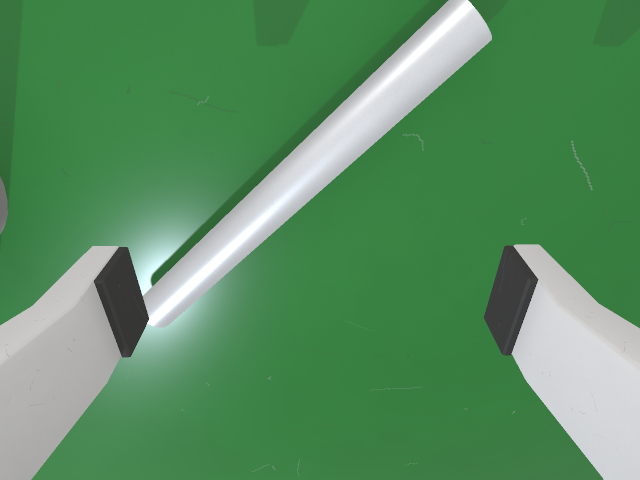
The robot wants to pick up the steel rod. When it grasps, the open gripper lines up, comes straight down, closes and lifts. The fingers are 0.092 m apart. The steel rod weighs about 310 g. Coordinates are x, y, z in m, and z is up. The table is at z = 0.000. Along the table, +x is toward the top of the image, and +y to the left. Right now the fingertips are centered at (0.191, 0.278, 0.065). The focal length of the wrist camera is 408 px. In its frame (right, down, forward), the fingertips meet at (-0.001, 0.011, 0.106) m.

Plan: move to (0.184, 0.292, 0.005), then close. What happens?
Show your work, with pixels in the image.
Open fingertips: (165, 203) and (399, 202)
Their height above the table: 0.005 m
Way in: clear.
The fingers overlap it by 0.013 m from their tips.
Width at the pads: 0.046 m
Once gripped, the pads press on it head-on.
Weight: about 310 g
Center of mass: (282, 193), 0.009 m horizontally from the middle of where it's gripped
The pads can hold that.
Answer: It's held firmly, and lifts cleanly.

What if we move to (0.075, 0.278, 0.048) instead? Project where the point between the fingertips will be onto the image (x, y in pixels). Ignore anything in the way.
(317, 464)

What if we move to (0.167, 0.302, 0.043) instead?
(246, 300)

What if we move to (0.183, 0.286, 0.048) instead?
(293, 269)
